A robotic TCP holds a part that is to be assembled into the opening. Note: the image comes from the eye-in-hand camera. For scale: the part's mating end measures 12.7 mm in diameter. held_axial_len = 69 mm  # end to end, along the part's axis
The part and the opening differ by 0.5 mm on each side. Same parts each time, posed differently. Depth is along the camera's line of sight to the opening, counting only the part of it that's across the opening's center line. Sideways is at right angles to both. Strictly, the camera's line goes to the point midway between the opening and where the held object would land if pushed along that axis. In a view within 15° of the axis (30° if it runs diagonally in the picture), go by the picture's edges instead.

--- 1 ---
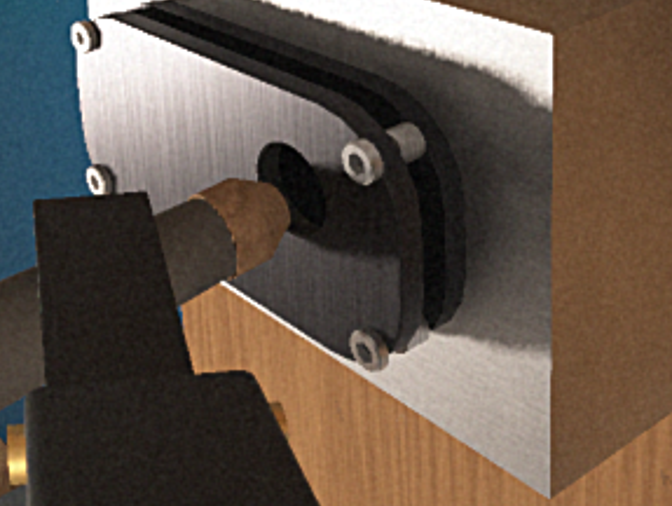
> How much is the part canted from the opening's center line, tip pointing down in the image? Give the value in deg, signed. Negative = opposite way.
-2.3
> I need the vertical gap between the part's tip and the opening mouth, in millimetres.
0.9

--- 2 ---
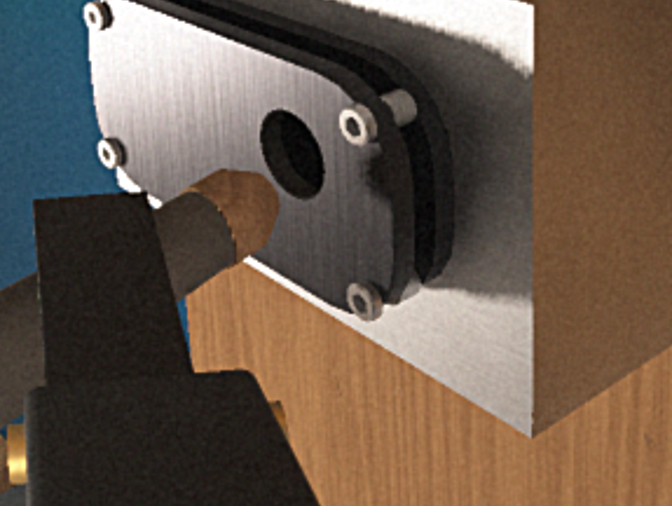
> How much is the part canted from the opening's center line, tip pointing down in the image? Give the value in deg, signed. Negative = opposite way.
-6.7
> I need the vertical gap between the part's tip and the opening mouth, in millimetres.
9.2

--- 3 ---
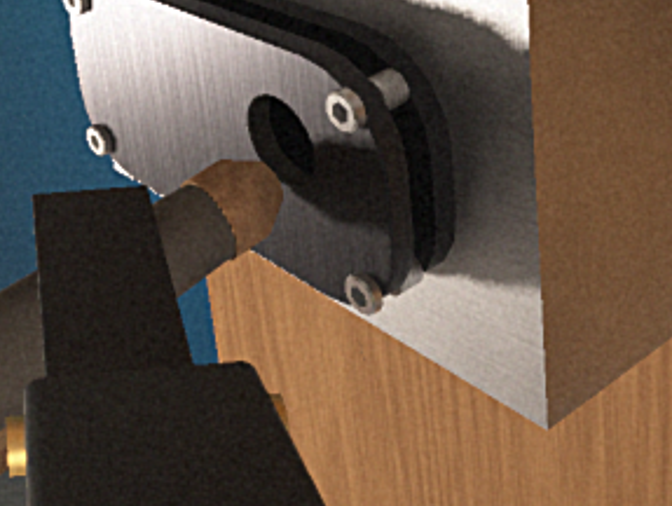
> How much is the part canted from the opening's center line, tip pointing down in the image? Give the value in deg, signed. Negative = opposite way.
-5.6
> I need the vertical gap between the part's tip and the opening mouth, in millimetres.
2.7

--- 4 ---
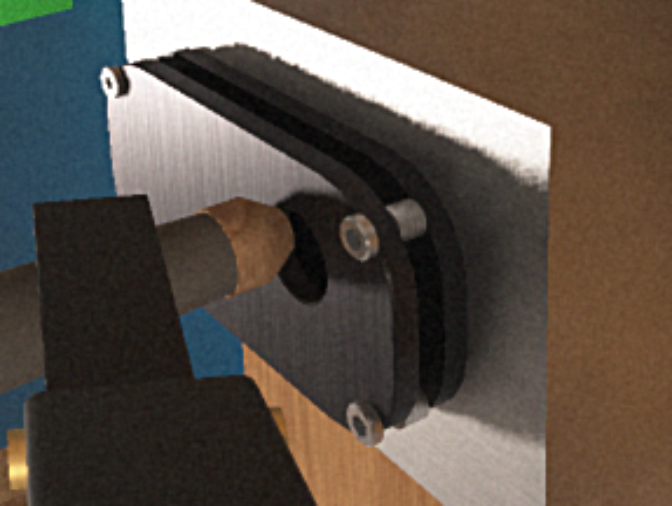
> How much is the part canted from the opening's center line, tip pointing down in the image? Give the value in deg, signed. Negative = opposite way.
0.0
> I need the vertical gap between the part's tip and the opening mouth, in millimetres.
0.1

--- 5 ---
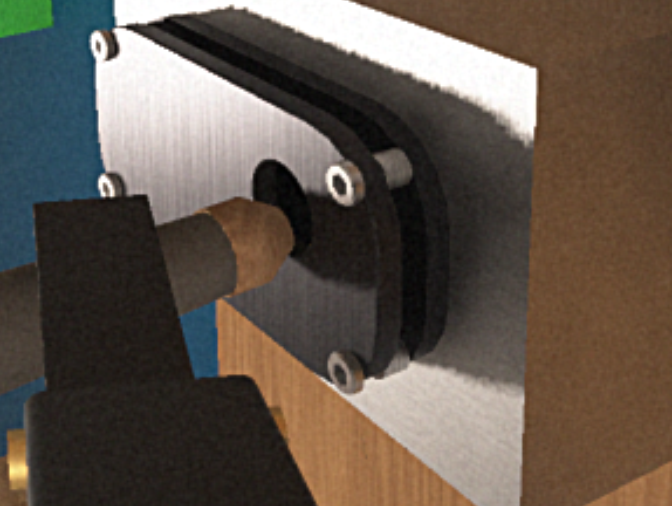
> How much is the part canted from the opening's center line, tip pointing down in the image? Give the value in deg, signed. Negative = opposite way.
-1.8
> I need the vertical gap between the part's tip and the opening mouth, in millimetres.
0.3

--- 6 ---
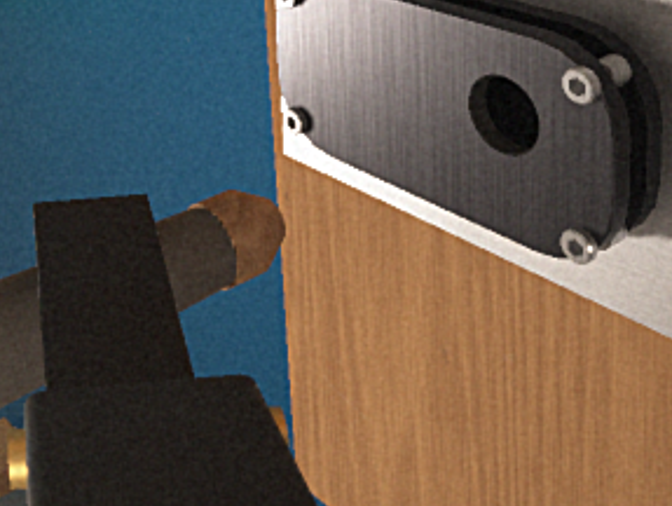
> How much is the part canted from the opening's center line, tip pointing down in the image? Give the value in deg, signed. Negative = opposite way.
0.0
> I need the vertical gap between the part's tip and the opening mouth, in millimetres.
52.4

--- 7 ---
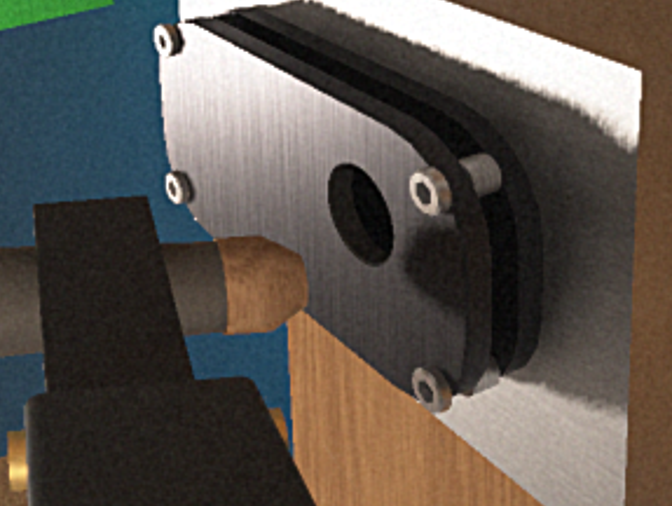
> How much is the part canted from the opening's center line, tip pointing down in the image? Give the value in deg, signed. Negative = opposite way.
13.9
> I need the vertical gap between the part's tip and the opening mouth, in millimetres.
9.4

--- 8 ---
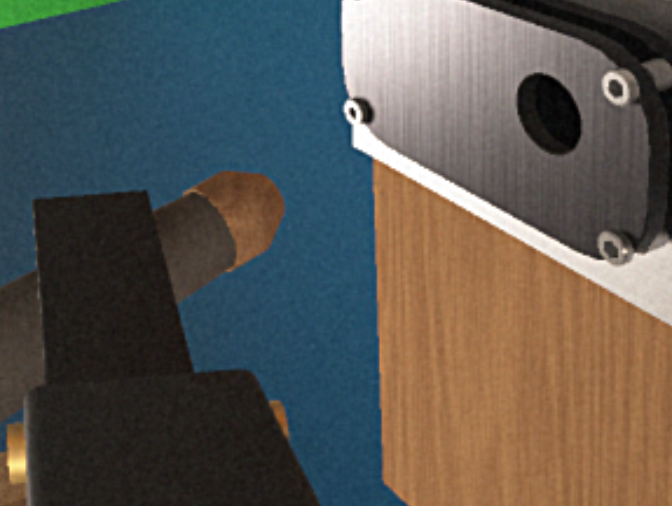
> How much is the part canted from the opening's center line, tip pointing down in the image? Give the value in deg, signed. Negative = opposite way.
-10.5
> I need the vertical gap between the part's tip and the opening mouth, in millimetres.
60.3
